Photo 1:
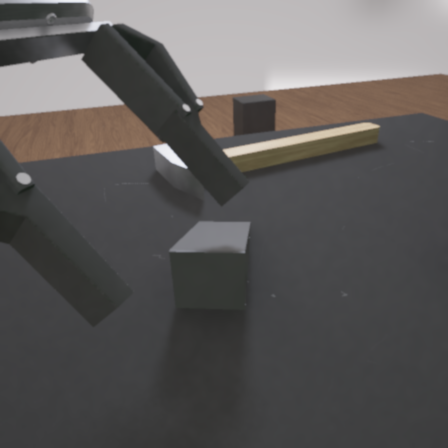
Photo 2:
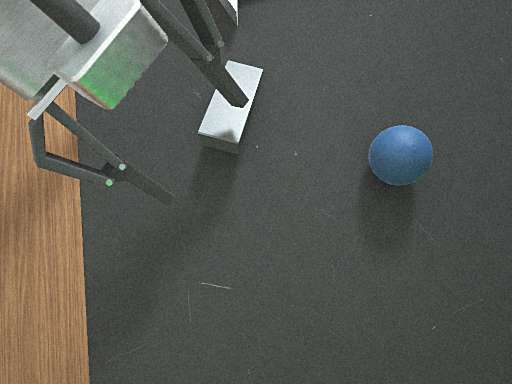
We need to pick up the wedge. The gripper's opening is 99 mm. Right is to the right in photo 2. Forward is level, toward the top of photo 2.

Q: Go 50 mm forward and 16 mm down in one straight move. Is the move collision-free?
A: Yes
